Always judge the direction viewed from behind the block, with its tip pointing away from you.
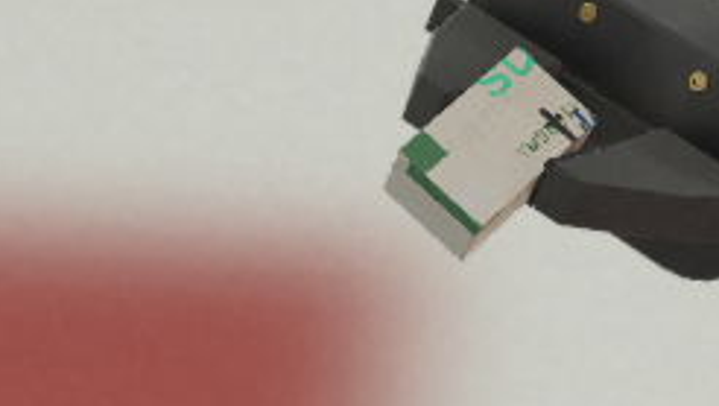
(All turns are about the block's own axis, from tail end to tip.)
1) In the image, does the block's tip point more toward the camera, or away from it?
Toward

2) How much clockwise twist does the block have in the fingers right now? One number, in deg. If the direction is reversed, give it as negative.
-15
